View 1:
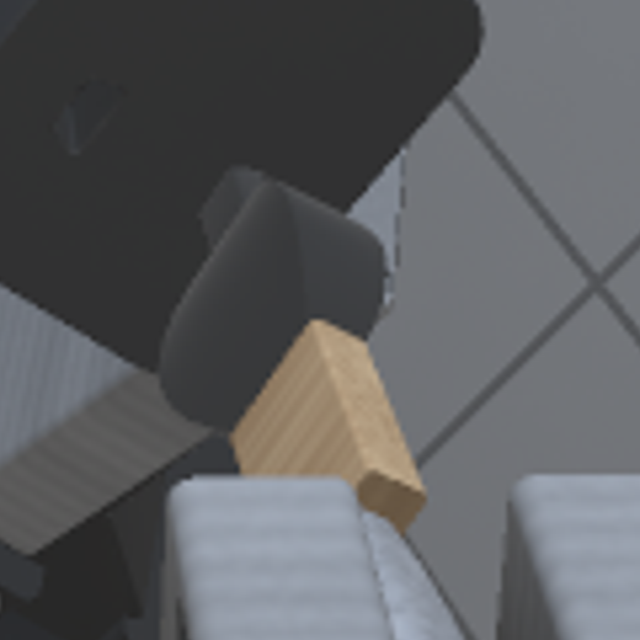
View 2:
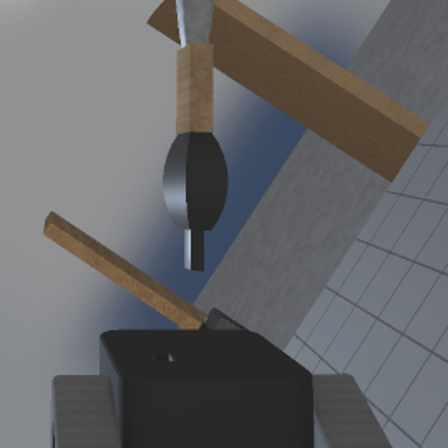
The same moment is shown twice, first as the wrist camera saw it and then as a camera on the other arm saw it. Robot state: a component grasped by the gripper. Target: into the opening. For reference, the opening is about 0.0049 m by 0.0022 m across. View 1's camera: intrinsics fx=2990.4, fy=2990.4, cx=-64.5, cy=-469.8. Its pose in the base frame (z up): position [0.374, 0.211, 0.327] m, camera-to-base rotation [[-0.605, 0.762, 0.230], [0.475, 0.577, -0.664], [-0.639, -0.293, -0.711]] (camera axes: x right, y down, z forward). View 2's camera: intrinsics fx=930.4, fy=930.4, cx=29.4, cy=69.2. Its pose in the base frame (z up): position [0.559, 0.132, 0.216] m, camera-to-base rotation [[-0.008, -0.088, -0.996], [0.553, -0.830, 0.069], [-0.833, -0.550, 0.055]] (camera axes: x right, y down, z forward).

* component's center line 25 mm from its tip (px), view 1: (326,470)
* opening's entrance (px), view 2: (163,356)
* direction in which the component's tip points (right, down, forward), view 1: [-0.09, -0.30, 0.95]
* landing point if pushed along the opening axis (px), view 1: (203,99)
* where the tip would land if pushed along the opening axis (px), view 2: (194,348)
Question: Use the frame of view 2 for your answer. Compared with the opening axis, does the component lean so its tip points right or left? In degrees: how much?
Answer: left, 1°
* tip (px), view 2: (193,269)
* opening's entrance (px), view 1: (85,113)
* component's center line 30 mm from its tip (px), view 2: (194,53)
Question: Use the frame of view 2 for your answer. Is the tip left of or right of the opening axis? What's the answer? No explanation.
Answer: right
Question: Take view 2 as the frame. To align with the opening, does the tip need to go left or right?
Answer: left
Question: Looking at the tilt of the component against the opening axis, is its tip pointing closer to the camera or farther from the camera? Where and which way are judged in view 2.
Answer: closer
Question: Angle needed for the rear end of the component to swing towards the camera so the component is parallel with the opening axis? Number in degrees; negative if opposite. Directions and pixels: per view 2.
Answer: 3
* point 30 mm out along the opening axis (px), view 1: (141,425)
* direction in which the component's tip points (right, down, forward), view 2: [-0.03, 0.99, -0.13]
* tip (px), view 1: (228,195)
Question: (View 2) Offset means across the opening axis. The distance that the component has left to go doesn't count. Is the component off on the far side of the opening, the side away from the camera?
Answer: Yes
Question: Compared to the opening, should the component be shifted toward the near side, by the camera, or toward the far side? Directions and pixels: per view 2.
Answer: Toward the near side, 5.4 mm.
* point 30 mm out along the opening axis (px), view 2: (160,126)
